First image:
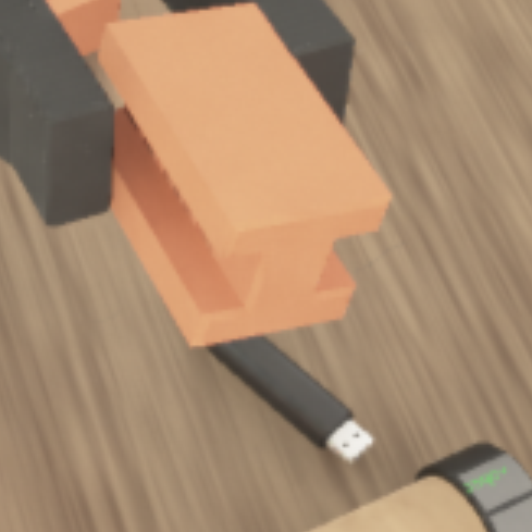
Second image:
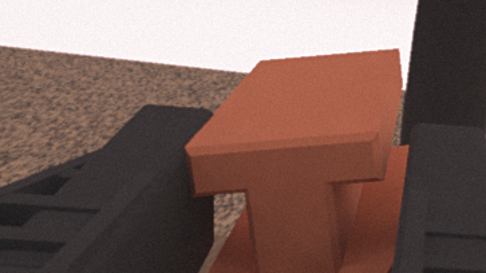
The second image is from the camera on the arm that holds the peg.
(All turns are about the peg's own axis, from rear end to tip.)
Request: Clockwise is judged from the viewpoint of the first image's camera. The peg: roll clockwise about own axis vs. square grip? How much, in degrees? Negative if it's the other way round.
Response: 9

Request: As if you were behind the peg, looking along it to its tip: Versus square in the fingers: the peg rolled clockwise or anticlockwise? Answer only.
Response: anticlockwise

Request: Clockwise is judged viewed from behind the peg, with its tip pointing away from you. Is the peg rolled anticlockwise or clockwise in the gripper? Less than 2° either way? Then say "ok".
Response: anticlockwise

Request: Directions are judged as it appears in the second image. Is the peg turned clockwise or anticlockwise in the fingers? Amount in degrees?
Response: anticlockwise, 9°

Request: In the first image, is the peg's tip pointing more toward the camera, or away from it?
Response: toward
